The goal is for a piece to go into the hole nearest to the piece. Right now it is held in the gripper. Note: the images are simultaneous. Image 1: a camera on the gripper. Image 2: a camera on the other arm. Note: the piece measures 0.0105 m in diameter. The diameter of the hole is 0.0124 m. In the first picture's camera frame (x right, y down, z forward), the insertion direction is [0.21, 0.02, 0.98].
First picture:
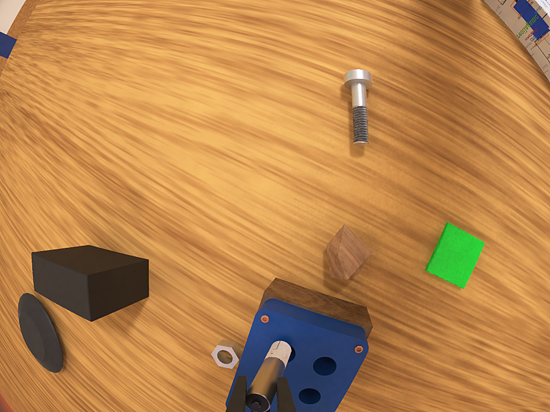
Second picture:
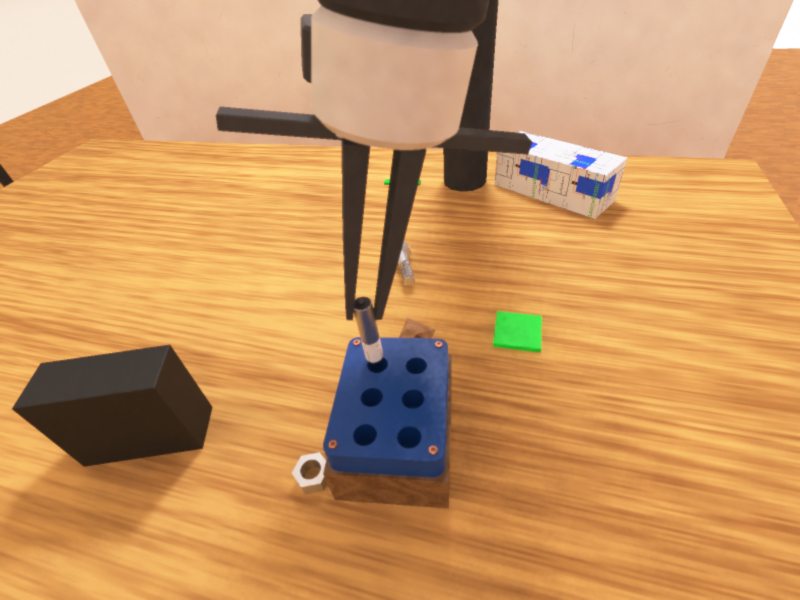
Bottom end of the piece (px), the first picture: (281, 349)
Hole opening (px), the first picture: (283, 353)
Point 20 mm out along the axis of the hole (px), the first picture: (276, 373)
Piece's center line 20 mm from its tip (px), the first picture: (271, 370)
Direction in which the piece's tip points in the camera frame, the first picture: [0.24, -0.01, 0.97]
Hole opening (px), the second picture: (377, 364)
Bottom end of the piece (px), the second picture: (374, 355)
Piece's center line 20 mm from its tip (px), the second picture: (369, 333)
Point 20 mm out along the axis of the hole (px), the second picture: (373, 341)
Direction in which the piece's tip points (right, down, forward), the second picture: [0.11, 0.70, 0.71]
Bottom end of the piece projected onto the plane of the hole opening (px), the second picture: (375, 359)
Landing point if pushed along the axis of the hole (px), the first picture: (282, 346)
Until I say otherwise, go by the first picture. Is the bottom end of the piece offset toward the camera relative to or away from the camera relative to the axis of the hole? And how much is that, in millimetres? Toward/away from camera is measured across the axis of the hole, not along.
Toward, 3.9 mm
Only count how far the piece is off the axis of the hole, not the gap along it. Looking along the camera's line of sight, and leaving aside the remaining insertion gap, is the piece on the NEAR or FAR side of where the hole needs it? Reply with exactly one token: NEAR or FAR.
NEAR
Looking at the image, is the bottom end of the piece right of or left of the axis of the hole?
Left
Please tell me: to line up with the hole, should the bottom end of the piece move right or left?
Right
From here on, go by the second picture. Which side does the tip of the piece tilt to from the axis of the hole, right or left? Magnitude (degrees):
Right, 1°
